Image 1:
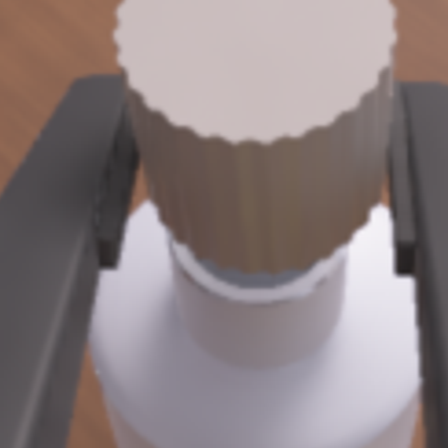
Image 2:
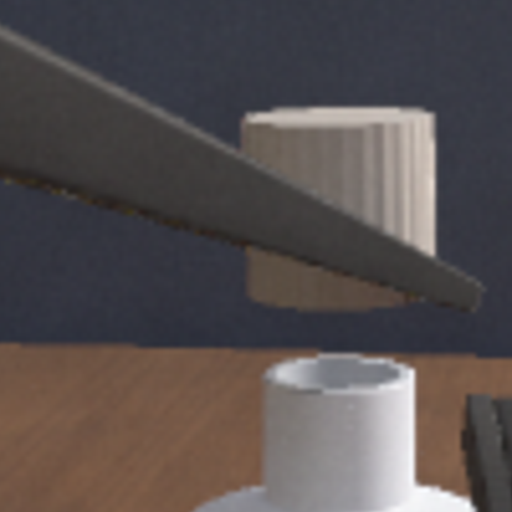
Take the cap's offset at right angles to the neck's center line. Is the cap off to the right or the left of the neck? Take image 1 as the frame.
It's off to the right.

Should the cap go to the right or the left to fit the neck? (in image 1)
It should go to the left.

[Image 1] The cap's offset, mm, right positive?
1.1 mm

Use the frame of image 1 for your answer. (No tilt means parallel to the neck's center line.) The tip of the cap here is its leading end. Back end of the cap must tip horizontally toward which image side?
Right
